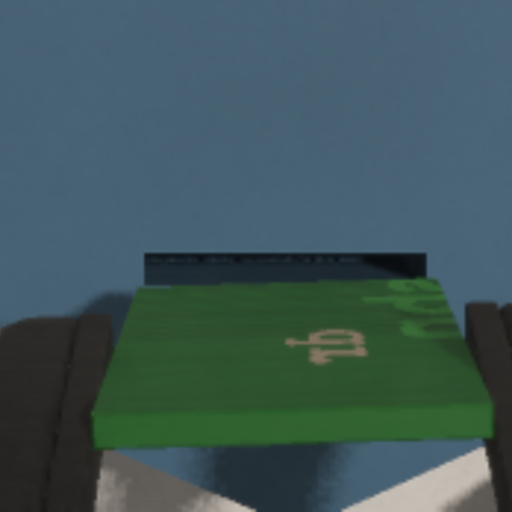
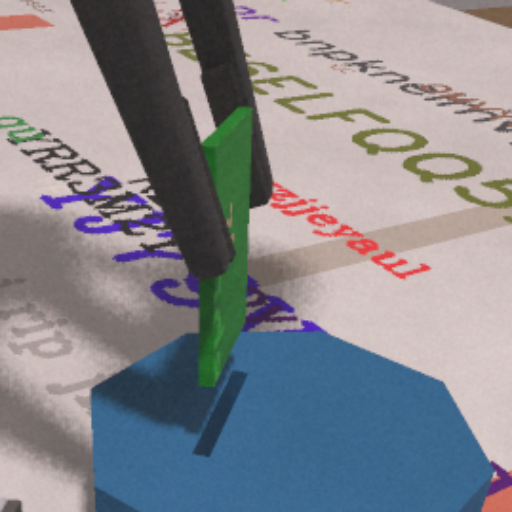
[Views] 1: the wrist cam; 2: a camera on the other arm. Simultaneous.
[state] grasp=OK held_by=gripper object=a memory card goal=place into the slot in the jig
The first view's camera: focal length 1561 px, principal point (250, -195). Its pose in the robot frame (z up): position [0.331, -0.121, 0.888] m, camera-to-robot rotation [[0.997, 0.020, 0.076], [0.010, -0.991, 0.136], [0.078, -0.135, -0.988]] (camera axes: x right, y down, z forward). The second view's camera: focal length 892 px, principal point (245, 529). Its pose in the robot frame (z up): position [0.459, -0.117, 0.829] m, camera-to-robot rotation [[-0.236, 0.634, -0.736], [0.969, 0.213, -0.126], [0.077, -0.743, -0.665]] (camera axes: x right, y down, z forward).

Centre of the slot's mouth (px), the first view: (286, 268)
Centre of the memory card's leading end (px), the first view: (287, 295)
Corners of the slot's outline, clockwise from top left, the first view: (144, 253), (426, 252), (427, 284), (143, 285)
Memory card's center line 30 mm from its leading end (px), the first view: (291, 416)
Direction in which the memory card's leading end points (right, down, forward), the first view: [0.02, 0.07, 1.00]
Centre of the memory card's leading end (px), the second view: (223, 352)
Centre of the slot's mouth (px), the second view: (222, 410)
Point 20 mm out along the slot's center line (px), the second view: (230, 294)
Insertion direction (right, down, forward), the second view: [-0.08, 0.74, 0.66]
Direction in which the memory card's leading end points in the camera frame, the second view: [-0.03, 0.81, 0.58]
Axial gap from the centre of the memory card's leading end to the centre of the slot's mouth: 9.9 mm
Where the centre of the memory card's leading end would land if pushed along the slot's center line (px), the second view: (220, 407)
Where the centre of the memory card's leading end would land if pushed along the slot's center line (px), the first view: (276, 275)
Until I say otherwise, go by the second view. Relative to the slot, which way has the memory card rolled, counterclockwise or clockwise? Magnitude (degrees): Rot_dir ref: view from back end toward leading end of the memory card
Counterclockwise, 3°
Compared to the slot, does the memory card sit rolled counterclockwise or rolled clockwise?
Counterclockwise
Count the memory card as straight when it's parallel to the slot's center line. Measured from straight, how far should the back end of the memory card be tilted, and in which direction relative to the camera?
6°, toward the camera
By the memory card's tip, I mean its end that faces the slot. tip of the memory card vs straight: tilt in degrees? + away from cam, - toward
-6°
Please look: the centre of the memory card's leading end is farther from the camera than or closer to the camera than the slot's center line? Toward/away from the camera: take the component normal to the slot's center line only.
Farther
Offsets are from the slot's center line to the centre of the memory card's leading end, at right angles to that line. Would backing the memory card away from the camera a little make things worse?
Yes
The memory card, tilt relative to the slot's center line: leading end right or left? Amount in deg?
Right, 3°
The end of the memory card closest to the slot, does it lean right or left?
It leans right.
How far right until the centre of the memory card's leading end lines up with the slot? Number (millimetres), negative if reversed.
0.3
